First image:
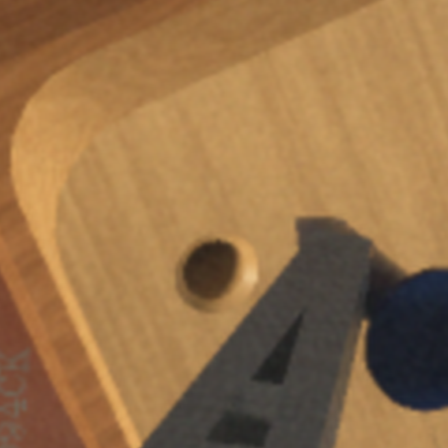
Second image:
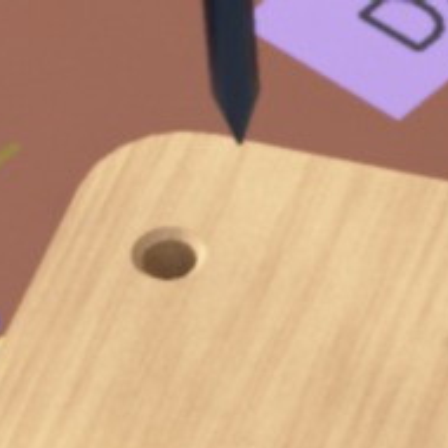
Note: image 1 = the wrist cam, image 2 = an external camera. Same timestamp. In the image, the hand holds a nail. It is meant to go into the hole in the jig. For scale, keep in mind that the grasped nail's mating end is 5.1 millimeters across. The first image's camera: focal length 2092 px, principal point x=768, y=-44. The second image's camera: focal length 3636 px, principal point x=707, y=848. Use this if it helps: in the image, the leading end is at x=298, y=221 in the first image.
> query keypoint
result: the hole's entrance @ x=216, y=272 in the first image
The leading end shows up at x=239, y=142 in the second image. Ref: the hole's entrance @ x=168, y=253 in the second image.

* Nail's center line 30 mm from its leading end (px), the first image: x=422, y=327
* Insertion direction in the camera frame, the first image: [-0.48, -0.17, 0.86]
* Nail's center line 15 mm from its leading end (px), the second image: x=230, y=34
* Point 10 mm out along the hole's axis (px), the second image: x=158, y=184
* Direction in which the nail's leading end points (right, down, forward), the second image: [-0.05, 0.56, 0.83]
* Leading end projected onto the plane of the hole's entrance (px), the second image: x=249, y=226
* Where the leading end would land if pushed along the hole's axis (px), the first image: x=261, y=186

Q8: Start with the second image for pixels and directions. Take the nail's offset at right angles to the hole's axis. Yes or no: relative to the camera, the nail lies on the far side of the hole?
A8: Yes

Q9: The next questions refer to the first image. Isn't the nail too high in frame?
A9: Yes

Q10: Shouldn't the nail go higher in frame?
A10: No
